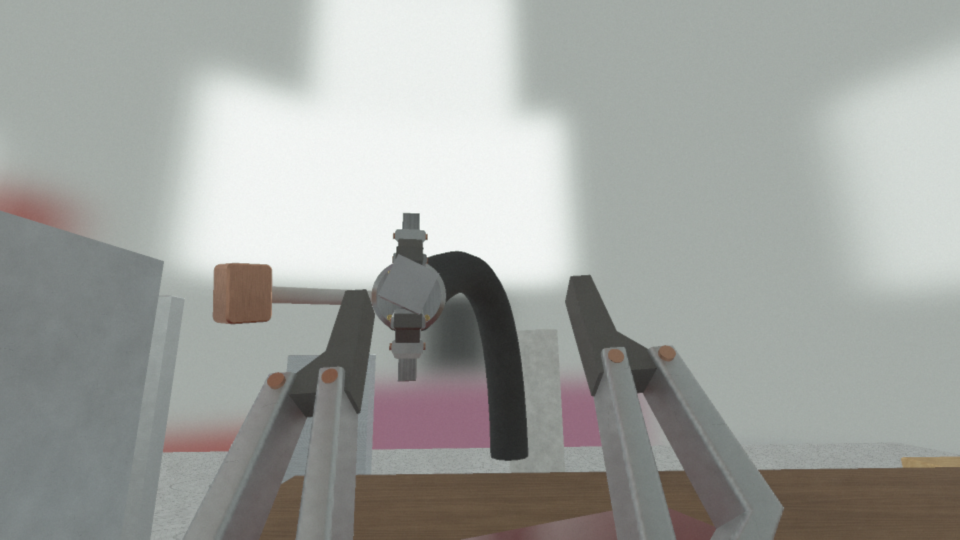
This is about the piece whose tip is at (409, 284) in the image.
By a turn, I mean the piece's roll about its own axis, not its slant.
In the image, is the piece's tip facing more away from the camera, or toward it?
toward
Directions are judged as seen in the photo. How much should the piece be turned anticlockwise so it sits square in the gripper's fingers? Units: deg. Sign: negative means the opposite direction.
24.4
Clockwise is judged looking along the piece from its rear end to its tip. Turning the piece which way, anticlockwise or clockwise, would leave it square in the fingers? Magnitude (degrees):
24.4° clockwise
